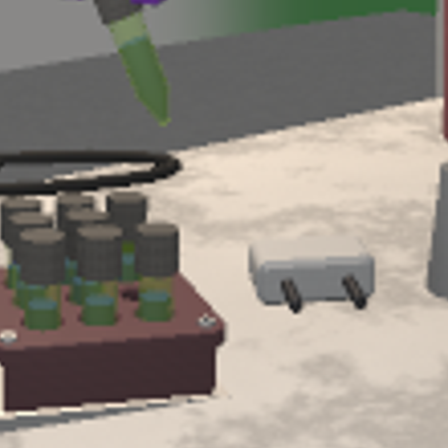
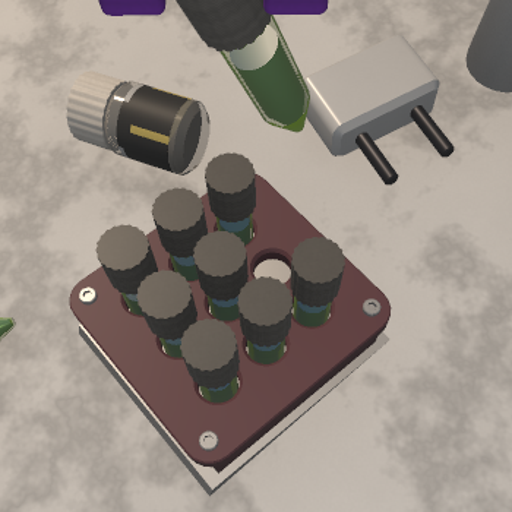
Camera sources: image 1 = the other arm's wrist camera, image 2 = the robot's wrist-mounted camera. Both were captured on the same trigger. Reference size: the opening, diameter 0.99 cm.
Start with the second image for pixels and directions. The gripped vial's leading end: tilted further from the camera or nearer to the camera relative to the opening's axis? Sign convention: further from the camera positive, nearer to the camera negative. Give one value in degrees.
11
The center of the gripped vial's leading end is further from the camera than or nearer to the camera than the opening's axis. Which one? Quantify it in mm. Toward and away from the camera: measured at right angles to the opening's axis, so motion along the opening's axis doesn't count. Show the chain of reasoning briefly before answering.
The second image: leading end at [298, 126], opening at [272, 267]
The first image: leading end at [164, 122], opening at [139, 293]
Let g be the gap along the axis, d the offset away from the second image's camera, and s the offset to the right in the second image
s ≈ 4.6 mm
In the second image it looks 25.8 mm out along the axis: 0.49 g + 0.87 d - 0.03 s = 25.8
In the first image it looks 44.7 mm out along the axis: 0.94 g + 0.32 d - 0.16 s = 44.7
Solving: g = 47.2 mm, d = 3.2 mm
Final answer: 3.2 mm further
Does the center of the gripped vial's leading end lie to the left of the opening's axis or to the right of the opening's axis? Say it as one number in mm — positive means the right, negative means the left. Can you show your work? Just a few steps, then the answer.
Leading end at [298, 126], opening at [272, 267]
Gap along the axis ≈ 47.6 mm
Pushed straight in, it lands at [290, 258]
Its miss has a component of 18.1 px to the right
Scale that way ≈ 3.91 px/mm
Offset = 18.1 / 3.91 = 4.6 mm
Final answer: 4.6
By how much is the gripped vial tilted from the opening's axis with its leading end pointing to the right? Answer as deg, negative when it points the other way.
19
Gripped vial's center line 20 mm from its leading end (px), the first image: [137, 52]
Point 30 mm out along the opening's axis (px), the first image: [142, 187]
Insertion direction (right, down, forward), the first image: [-0.01, 0.95, 0.32]
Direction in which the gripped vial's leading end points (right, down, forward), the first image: [0.36, 0.88, 0.30]
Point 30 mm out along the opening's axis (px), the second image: [272, 196]
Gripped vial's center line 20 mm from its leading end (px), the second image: [260, 59]
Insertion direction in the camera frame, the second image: [0.01, 0.38, 0.93]
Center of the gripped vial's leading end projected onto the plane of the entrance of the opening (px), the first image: [159, 293]
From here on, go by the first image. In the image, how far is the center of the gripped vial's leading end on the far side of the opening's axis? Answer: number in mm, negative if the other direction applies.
0.6
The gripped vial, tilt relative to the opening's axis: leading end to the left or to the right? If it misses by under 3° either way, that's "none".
Right
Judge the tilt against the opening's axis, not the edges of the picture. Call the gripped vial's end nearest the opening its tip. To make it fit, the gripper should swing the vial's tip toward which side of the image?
Left
